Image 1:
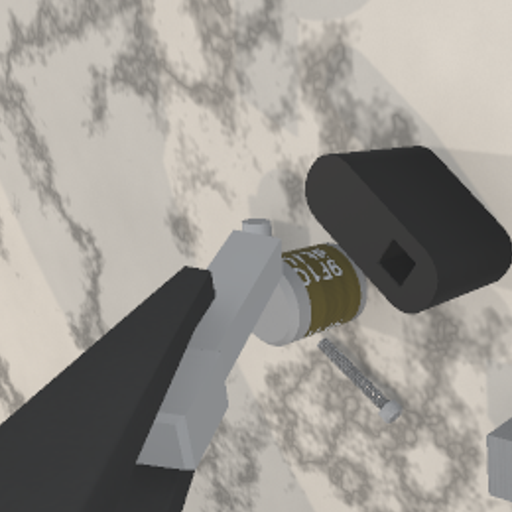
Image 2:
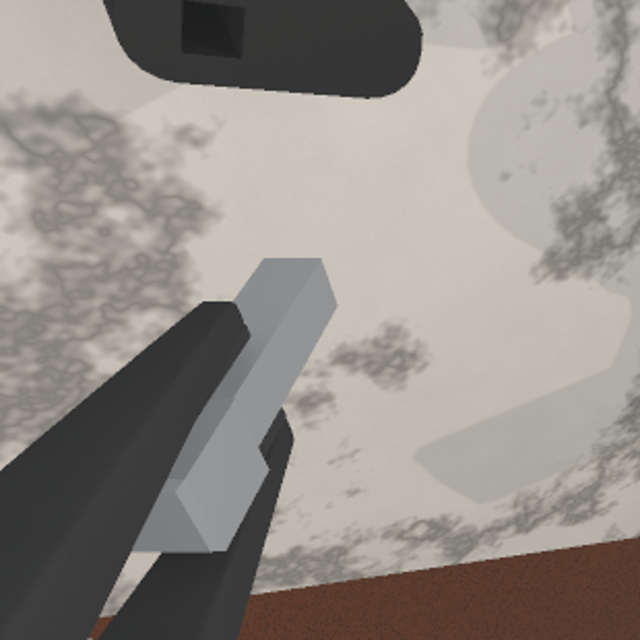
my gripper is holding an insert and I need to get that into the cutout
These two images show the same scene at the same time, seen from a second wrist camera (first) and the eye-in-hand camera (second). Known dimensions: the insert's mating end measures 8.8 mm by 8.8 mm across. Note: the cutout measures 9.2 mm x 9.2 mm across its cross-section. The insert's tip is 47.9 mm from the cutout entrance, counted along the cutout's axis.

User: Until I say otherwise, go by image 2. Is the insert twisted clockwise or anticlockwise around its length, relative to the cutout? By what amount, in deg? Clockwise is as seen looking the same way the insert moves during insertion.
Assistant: anticlockwise, 22°

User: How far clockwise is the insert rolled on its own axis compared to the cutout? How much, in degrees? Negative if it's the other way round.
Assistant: -22

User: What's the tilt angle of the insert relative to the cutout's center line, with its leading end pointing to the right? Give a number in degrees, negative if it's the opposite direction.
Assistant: 31

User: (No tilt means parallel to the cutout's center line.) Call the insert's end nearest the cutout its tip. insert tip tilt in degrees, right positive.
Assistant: 31

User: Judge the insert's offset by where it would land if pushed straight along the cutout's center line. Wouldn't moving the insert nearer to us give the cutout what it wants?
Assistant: Yes

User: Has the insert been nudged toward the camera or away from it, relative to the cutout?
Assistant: Away from it

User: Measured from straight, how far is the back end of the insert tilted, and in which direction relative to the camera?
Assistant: 15°, toward the camera

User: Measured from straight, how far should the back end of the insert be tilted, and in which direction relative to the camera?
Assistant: 15°, away from the camera

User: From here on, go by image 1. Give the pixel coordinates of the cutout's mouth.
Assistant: (396, 263)

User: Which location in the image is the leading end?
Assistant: (259, 252)

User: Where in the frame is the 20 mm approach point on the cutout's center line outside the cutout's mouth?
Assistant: (340, 279)

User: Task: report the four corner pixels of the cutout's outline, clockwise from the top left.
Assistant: (392, 238), (415, 263), (399, 287), (377, 262)

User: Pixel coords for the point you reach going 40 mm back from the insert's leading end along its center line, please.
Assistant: (170, 396)

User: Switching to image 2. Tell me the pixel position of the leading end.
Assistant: (301, 282)

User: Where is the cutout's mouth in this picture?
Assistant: (213, 31)

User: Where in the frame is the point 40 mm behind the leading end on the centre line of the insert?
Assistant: (185, 464)

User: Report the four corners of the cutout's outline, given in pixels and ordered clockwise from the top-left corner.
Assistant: (182, 0), (244, 9), (242, 60), (182, 53)

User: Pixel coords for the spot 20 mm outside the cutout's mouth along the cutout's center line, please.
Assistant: (244, 95)

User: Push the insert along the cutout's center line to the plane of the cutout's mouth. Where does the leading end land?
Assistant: (224, 113)

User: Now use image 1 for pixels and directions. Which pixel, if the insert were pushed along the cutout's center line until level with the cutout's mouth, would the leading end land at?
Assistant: (417, 216)

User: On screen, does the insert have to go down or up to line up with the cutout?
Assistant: Down

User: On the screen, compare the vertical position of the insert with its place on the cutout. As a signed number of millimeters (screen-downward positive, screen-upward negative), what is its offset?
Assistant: -10.0 mm

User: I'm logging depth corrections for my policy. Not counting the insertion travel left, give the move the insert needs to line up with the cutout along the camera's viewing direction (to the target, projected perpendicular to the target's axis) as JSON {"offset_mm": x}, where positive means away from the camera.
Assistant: {"offset_mm": 11.6}

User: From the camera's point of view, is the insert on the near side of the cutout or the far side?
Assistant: The near side.
